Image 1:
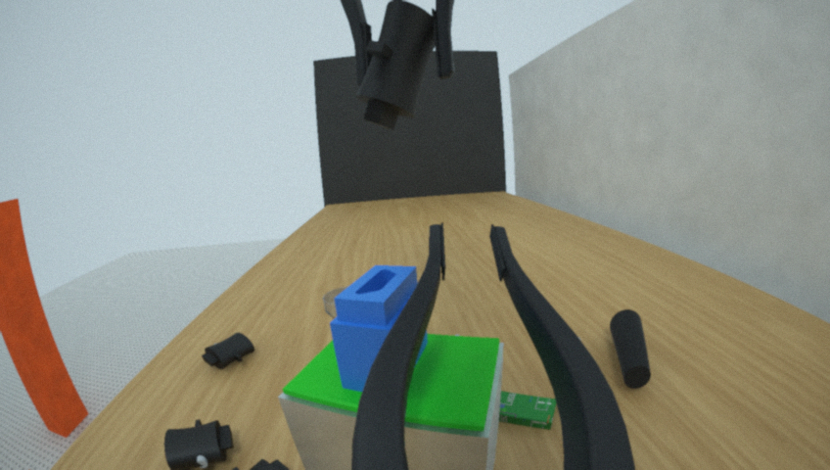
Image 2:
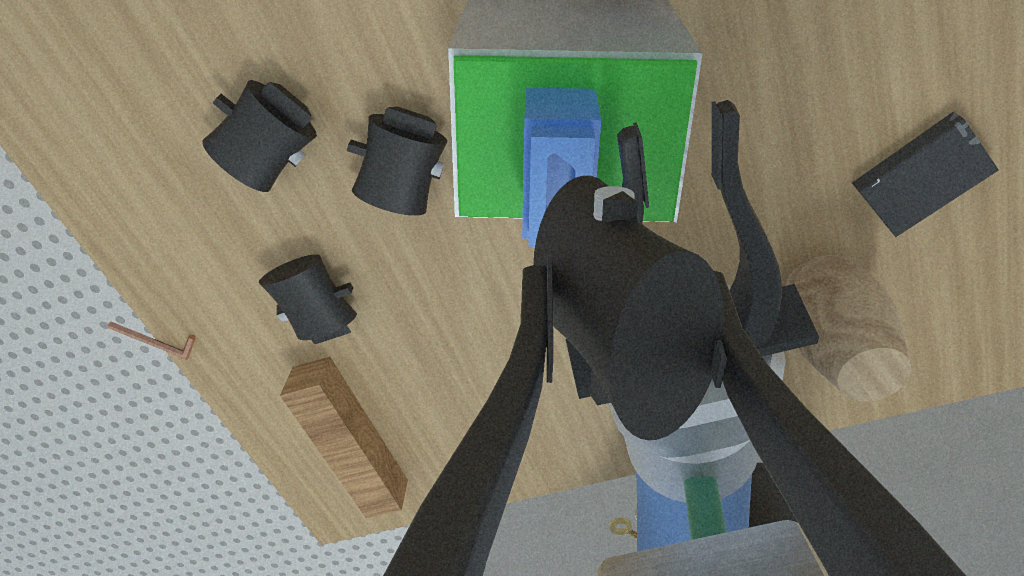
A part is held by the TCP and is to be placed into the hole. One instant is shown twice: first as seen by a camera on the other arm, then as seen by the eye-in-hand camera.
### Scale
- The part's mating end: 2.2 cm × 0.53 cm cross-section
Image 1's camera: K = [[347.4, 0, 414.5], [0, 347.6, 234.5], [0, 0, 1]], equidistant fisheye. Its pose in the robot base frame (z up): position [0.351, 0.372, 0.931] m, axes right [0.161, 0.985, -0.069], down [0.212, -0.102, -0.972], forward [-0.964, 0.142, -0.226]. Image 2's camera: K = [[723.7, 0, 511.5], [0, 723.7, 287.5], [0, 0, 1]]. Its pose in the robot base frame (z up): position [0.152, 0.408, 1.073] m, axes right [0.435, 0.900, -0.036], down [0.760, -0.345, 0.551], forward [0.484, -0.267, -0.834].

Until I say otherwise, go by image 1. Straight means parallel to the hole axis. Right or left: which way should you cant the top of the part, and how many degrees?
Left, 20 degrees
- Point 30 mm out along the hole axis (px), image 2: (562, 249)
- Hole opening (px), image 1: (378, 281)
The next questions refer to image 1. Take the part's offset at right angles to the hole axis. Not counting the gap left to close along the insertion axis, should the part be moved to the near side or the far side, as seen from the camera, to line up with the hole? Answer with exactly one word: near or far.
near
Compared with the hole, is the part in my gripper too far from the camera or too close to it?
It's too far from the camera.
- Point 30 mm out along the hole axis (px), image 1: (370, 195)
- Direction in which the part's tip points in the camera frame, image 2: [-0.30, -0.44, 0.85]
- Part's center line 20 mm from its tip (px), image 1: (396, 75)
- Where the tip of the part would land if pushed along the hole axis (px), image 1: (392, 267)
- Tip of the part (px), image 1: (381, 125)
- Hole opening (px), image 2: (560, 195)
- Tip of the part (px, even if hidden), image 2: (566, 245)
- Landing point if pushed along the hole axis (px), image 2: (561, 144)
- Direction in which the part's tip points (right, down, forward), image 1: [-0.29, 0.93, 0.22]
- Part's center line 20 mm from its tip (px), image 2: (606, 287)
